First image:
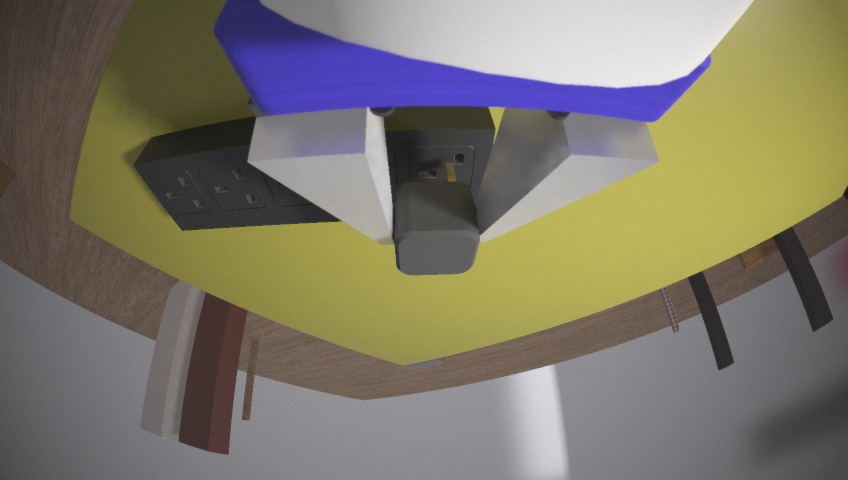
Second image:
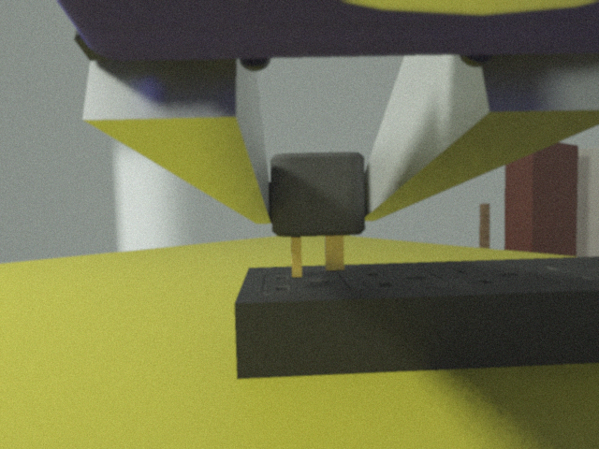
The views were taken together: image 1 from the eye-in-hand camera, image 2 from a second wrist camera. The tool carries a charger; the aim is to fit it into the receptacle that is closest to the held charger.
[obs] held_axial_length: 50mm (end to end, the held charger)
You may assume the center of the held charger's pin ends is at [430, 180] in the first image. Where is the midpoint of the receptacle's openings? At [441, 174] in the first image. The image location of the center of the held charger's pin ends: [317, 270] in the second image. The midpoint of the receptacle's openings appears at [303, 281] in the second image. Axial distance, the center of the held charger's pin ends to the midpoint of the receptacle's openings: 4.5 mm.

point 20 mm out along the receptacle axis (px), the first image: [444, 200]
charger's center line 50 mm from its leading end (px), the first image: [436, 256]
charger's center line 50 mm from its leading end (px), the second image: [315, 157]
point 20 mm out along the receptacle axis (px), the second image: [302, 236]
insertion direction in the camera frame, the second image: [0.02, 1.00, 0.06]
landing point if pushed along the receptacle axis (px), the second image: [318, 281]
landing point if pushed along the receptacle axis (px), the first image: [430, 175]
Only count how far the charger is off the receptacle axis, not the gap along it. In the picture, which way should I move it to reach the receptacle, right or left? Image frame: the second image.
left
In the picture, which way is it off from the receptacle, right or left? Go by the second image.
right
